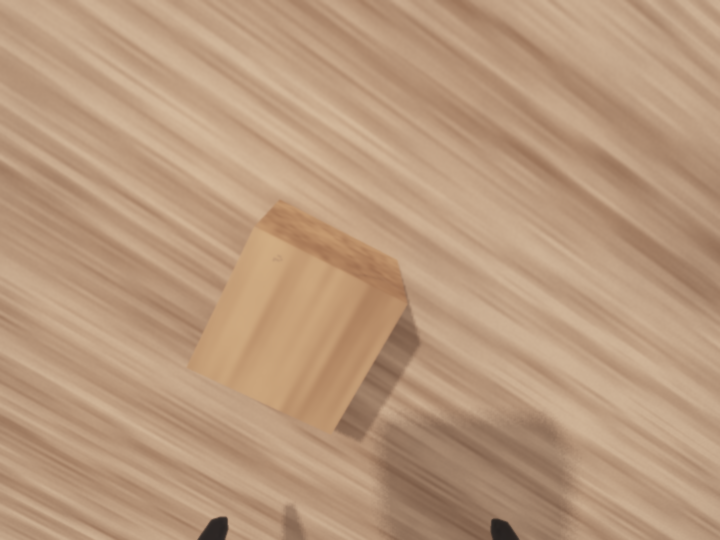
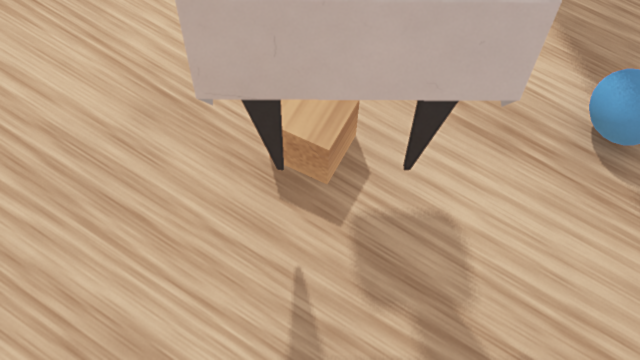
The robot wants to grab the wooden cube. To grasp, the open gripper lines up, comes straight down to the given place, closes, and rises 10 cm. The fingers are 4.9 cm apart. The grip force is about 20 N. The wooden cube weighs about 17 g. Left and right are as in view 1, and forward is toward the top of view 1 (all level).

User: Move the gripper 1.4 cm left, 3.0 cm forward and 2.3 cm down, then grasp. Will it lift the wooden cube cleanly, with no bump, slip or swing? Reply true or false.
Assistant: true

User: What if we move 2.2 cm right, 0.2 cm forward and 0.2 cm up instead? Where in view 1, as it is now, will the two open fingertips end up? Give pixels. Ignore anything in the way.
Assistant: (346, 522) and (616, 524)
